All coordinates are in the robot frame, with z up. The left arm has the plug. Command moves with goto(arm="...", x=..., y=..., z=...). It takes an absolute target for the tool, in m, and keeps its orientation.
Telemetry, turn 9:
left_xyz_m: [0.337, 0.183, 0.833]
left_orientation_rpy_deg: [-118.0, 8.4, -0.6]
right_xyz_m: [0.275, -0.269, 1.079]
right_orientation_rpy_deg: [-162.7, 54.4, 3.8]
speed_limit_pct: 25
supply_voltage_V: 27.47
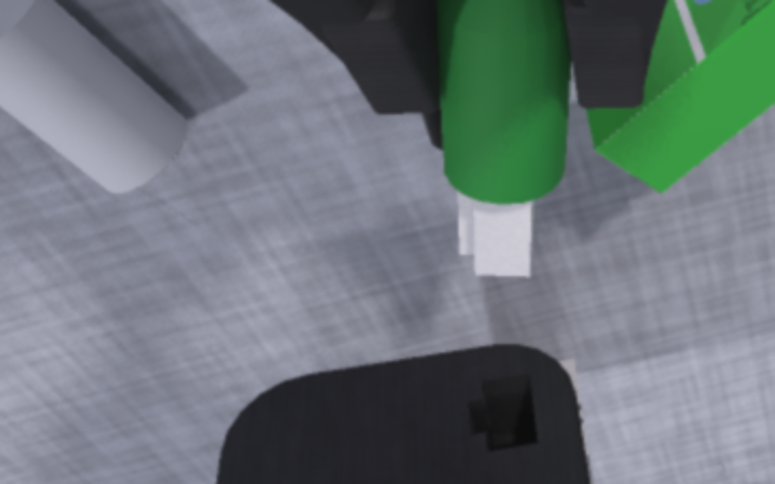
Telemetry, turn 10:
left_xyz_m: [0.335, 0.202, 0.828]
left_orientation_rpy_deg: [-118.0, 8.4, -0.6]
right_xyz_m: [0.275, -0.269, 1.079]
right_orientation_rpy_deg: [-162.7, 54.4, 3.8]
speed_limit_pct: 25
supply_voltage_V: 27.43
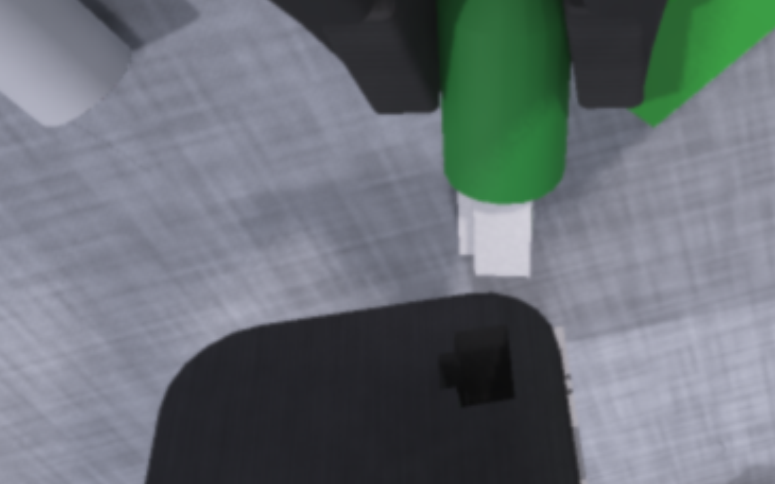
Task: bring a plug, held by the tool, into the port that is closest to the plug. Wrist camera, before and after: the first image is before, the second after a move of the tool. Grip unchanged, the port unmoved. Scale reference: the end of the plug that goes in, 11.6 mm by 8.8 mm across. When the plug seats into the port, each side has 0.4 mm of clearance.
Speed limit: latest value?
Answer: 25%
